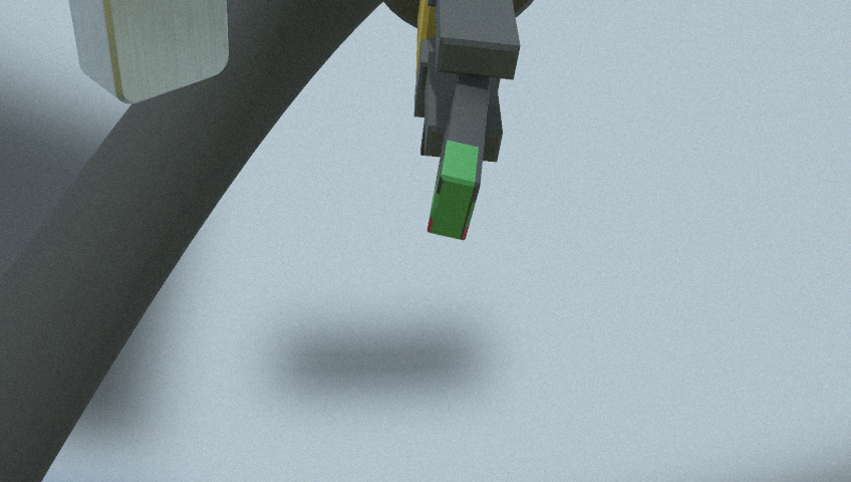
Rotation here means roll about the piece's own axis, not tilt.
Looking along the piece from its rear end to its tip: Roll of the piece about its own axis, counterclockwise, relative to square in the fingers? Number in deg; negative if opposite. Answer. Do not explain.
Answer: 4
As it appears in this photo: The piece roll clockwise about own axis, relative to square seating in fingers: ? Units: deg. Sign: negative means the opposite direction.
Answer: 4
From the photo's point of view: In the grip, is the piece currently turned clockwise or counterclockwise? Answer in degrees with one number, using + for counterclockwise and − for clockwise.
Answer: -4
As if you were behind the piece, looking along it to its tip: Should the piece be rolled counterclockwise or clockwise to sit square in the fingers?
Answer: clockwise
